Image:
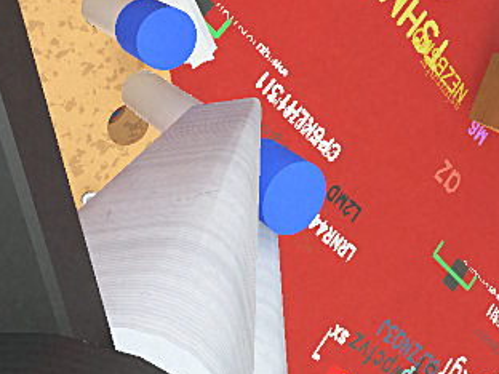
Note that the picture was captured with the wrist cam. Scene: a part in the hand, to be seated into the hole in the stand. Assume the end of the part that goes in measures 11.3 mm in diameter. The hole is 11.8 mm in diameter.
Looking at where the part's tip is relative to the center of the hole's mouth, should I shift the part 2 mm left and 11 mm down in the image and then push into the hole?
Yes. It's already straight, so go ahead.
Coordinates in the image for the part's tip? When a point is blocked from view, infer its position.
(140, 89)
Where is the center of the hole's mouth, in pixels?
(128, 124)
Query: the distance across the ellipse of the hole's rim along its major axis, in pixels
45 px
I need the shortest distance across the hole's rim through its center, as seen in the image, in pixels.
38 px
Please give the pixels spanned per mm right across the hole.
3.6
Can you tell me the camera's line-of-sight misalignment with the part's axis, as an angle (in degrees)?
27°
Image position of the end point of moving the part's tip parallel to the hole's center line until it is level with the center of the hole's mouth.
(135, 85)
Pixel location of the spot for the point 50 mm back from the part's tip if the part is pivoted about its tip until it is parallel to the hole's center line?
(228, 153)
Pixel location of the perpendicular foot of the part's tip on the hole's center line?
(133, 129)
